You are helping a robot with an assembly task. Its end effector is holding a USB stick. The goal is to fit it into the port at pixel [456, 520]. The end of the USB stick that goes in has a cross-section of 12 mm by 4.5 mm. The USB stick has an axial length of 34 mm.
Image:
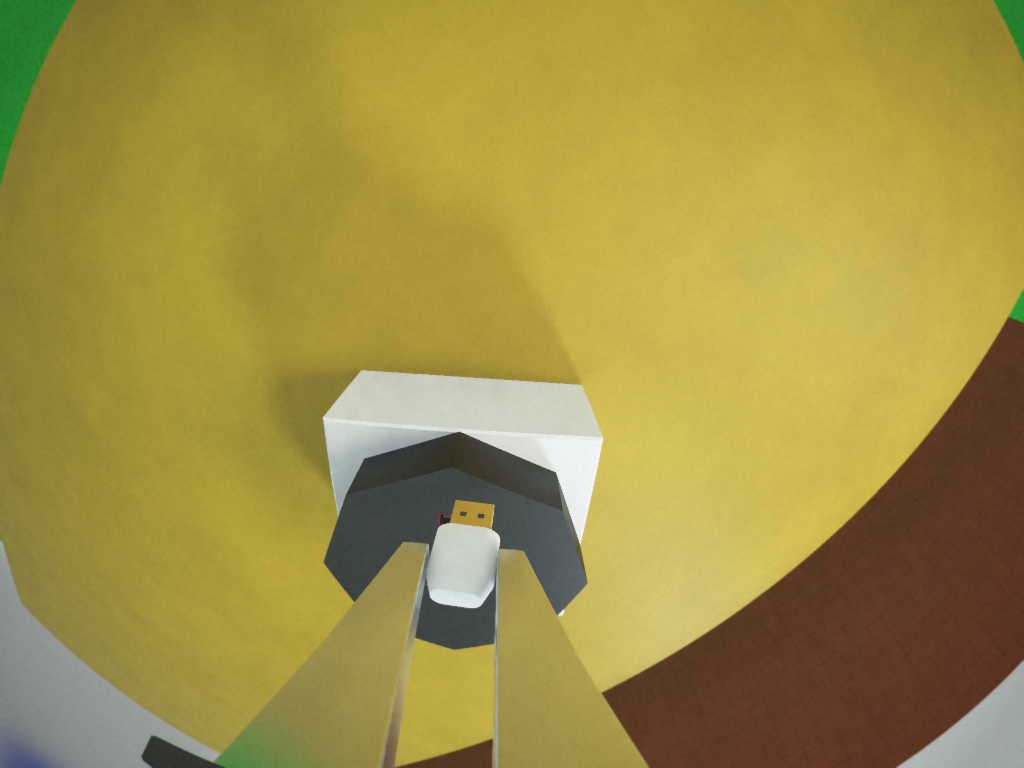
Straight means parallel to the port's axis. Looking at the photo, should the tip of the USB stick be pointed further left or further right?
It should be pointed further left.

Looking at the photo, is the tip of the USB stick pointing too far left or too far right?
It's pointing too far right.

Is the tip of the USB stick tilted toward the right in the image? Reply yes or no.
yes

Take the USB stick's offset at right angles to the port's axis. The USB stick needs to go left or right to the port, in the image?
Left

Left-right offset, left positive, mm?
-5.2 mm

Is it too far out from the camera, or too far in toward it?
Too far in toward the camera, 13.1 mm.

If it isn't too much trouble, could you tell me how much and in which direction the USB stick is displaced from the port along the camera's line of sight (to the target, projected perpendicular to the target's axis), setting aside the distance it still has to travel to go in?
13.1 mm toward the camera

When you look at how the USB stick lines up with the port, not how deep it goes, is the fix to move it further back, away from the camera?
Yes

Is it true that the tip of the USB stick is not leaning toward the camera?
No
